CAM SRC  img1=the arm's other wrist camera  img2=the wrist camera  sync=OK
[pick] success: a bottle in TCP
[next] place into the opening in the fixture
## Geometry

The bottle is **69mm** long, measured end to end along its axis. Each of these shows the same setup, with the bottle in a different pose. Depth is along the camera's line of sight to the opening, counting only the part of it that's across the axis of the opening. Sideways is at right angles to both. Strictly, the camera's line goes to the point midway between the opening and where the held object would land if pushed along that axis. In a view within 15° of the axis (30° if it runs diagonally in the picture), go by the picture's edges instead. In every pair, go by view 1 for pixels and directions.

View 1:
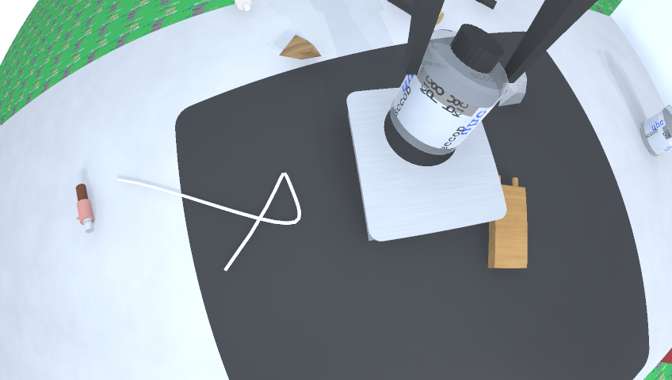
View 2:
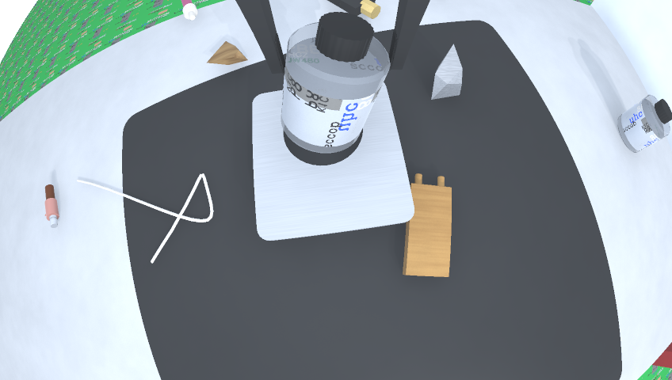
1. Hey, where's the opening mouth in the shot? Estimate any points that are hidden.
(422, 129)

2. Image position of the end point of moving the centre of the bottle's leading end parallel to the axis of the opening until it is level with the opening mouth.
(421, 129)

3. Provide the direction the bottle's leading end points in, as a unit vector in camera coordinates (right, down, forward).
[-0.20, 0.43, 0.88]

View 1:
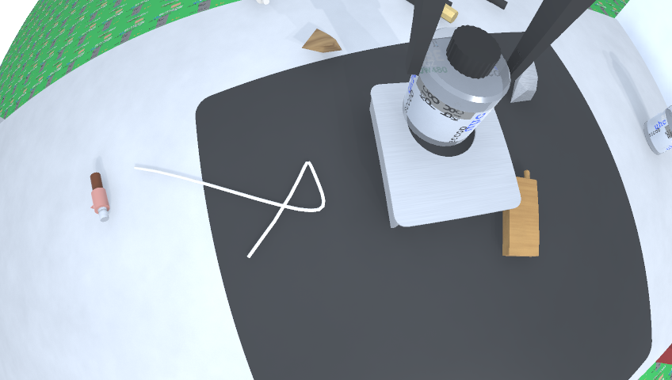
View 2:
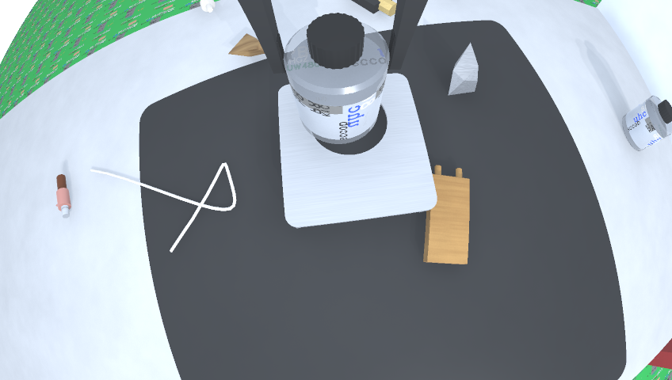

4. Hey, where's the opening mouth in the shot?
(442, 122)

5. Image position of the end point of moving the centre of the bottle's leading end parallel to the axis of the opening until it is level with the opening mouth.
(433, 120)

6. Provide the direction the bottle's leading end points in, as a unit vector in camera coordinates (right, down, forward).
[0.03, 0.24, 0.97]

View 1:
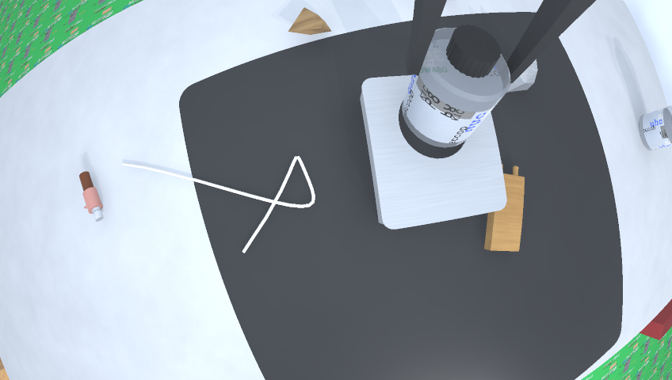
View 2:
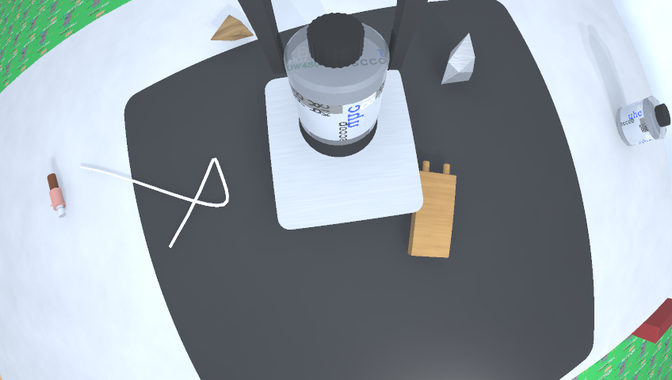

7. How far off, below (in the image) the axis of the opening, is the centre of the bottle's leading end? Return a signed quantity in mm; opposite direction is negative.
-3

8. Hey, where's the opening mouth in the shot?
(435, 121)

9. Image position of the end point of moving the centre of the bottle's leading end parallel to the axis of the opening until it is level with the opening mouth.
(434, 117)

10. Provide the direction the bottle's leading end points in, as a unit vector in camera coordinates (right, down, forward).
[0.02, 0.27, 0.96]

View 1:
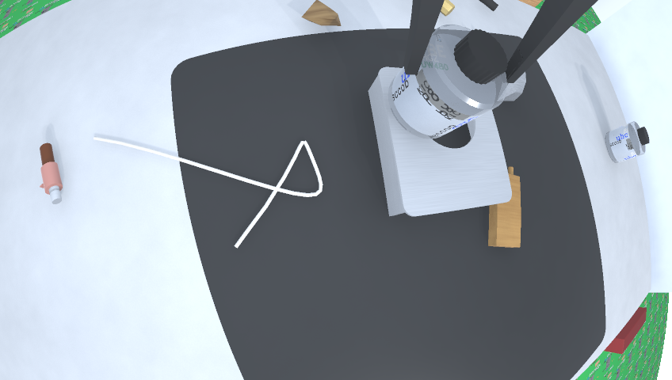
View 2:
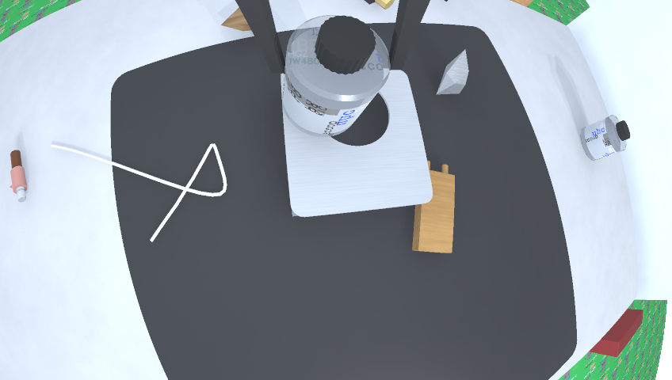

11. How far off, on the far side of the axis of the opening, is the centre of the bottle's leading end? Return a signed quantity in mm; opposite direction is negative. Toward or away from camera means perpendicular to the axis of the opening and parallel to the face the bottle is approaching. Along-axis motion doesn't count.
-16

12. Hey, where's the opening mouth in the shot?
(446, 113)

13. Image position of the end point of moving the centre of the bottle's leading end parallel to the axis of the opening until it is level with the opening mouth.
(418, 106)

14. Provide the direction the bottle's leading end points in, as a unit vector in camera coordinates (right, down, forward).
[-0.21, 0.12, 0.97]
